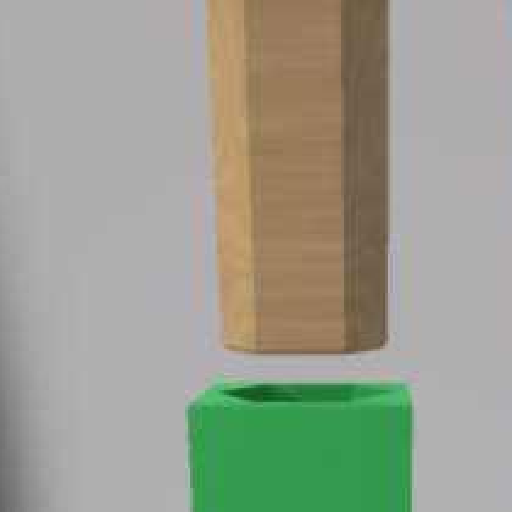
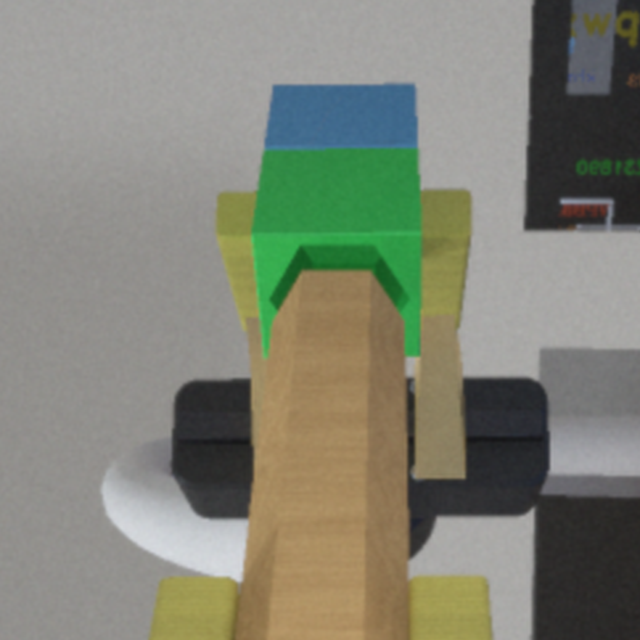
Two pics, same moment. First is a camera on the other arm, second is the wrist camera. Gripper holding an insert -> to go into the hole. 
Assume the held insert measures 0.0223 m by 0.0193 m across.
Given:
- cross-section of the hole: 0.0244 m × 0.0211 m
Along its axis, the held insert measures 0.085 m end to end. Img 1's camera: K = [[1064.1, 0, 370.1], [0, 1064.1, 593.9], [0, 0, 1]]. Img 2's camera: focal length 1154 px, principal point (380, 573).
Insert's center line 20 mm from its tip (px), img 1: (301, 190)
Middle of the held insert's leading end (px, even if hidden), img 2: (338, 319)
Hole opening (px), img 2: (339, 299)

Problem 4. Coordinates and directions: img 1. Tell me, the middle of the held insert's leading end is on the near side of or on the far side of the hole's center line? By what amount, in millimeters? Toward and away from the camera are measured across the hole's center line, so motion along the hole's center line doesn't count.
0 mm
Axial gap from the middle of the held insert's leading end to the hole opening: 6 mm
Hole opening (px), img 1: (305, 392)
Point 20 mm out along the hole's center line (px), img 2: (336, 369)
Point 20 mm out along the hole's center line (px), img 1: (302, 236)

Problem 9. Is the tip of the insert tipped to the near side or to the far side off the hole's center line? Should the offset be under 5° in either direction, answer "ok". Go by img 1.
ok
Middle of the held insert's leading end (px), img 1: (304, 349)
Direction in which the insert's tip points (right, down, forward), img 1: [0.00, 0.95, 0.30]
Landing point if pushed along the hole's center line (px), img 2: (339, 300)
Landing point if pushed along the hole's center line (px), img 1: (305, 392)
